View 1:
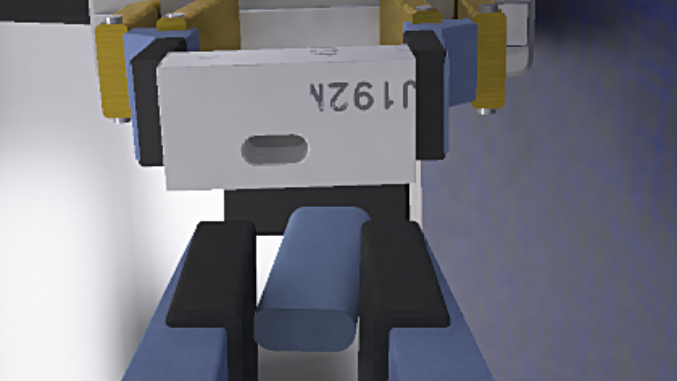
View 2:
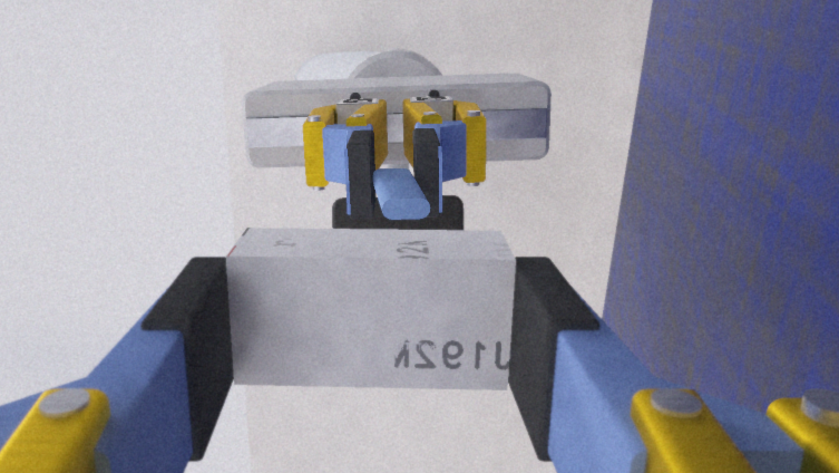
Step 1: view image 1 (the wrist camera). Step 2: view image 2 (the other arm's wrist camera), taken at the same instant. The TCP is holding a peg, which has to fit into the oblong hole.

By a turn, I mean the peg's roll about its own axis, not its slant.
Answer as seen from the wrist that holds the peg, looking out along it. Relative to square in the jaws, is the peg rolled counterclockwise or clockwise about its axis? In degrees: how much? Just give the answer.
2° counterclockwise
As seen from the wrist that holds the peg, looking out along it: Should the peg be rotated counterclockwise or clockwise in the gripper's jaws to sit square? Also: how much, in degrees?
2° clockwise
